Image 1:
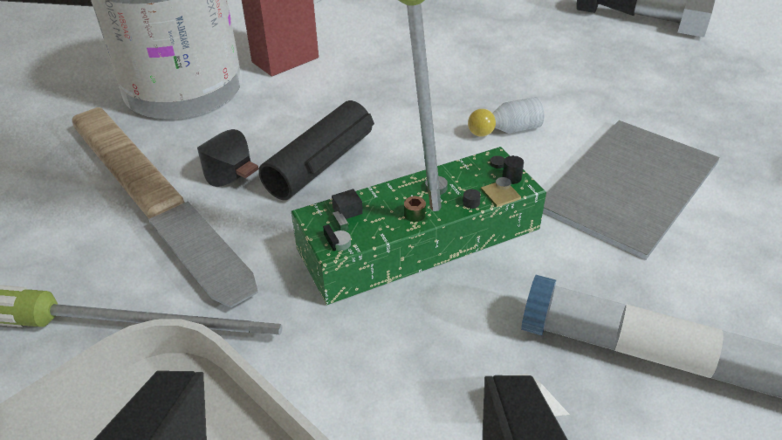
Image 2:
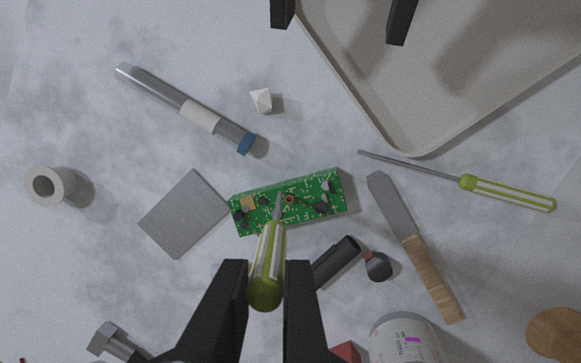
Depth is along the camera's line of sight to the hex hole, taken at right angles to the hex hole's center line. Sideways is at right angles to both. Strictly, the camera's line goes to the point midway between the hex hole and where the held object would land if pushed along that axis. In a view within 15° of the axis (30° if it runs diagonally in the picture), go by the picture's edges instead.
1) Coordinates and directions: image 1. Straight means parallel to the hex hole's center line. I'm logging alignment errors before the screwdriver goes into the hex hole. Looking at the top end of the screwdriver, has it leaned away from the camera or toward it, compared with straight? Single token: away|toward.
toward
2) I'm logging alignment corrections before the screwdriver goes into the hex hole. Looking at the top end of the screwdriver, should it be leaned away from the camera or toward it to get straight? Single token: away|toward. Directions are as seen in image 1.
away
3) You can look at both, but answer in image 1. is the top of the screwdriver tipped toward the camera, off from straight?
yes
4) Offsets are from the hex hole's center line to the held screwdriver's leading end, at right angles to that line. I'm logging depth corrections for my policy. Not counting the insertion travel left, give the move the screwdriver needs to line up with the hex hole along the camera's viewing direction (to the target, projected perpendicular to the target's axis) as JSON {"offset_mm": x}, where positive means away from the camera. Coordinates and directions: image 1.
{"offset_mm": 3}
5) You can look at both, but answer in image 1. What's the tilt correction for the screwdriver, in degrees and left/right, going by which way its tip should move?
6° left
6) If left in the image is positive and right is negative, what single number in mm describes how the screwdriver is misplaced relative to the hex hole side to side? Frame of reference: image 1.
-7 mm
